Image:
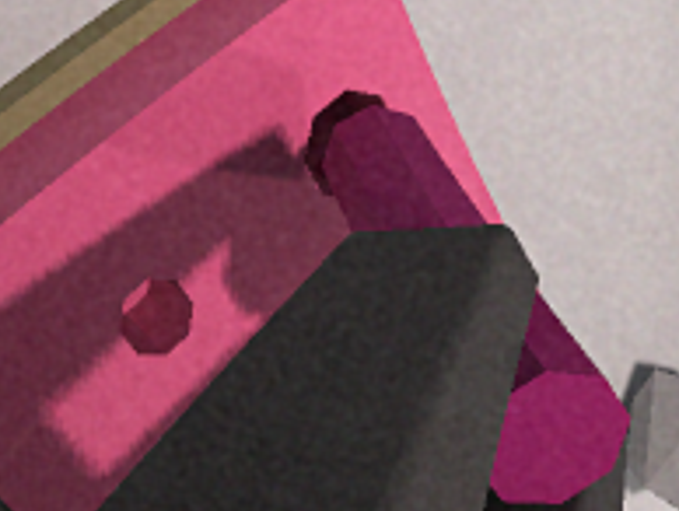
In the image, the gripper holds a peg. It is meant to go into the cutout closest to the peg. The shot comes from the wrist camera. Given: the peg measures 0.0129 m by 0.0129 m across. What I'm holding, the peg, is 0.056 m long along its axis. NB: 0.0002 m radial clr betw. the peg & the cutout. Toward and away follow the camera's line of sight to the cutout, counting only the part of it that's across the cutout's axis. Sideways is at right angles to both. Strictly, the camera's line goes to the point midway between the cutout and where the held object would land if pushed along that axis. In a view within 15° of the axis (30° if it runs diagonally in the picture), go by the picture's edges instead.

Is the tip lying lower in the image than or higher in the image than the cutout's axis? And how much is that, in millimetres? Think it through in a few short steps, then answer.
Tip at [377, 158], cutout at [352, 145]
Gap along the axis ≈ 5.3 mm
Pushed straight in, it lands at [352, 145]
Its miss has a component of 0.5 px up in the image
Scale that way ≈ 8.04 px/mm
Offset = 0.5 / 8.04 = 0.1 mm
Answer: higher, 0.1 mm

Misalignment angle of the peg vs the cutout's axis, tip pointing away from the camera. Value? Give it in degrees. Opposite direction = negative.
17

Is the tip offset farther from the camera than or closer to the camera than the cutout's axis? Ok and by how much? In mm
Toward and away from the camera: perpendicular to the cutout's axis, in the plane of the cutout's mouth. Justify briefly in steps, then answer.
Tip at [377, 158], cutout at [352, 145]
Gap along the axis ≈ 5.3 mm
Pushed straight in, it lands at [352, 145]
Its miss has a component of 0.1 px farther from the camera
Scale that way ≈ 6.35 px/mm
Offset = 0.1 / 6.35 = 0.0 mm
Answer: 0.0 mm

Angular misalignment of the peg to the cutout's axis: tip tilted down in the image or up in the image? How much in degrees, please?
up, 15°
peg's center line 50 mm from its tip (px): [525, 399]
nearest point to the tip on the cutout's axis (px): [377, 159]
